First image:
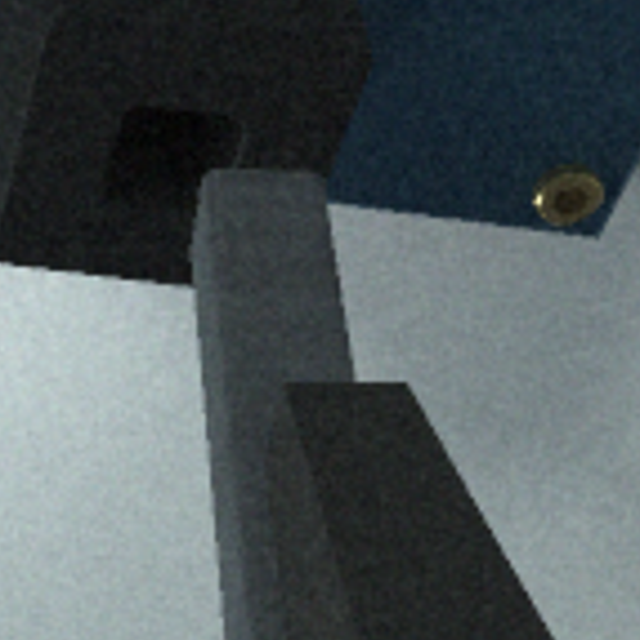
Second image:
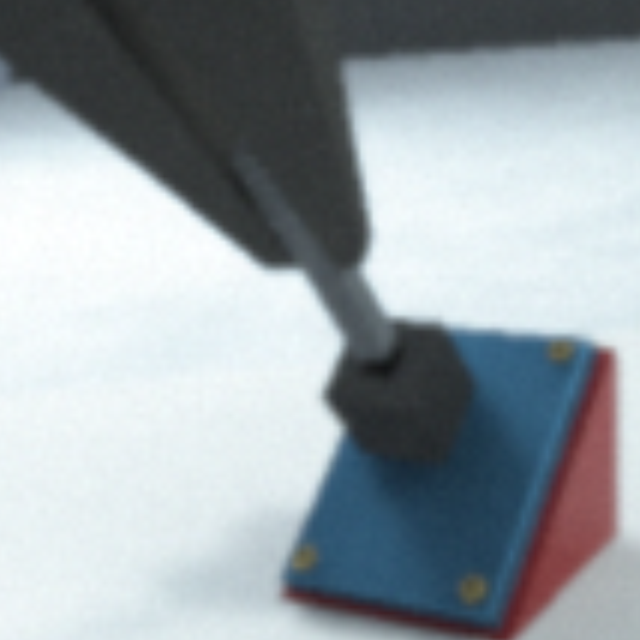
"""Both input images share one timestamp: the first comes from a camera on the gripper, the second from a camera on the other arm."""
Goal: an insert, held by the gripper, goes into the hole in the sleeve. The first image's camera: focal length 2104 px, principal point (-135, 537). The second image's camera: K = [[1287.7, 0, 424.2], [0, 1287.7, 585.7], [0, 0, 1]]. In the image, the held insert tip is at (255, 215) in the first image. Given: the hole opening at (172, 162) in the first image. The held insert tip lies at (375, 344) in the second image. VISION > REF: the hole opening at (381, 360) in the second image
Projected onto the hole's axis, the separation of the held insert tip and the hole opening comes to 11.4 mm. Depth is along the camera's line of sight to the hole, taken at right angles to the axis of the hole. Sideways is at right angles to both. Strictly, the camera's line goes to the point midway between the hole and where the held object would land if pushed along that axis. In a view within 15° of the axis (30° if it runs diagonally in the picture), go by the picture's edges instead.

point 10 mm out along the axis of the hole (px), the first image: (184, 250)
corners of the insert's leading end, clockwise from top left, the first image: (203, 164), (326, 169), (305, 264), (188, 259)
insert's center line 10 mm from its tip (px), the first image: (267, 311)
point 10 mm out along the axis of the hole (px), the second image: (363, 332)
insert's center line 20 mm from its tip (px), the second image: (337, 280)
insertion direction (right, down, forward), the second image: [0.35, 0.44, 0.83]
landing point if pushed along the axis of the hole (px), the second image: (395, 375)
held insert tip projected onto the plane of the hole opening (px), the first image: (237, 114)
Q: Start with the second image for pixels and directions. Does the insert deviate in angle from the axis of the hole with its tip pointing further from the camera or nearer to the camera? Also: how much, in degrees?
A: 1 degree nearer
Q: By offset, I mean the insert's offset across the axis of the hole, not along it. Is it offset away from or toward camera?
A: Toward
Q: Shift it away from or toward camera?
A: Away
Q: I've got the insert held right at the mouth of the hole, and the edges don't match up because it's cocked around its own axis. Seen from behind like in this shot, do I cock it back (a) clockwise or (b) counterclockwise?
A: a
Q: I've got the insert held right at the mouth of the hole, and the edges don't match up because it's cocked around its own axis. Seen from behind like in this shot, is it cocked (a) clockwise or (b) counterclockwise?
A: b
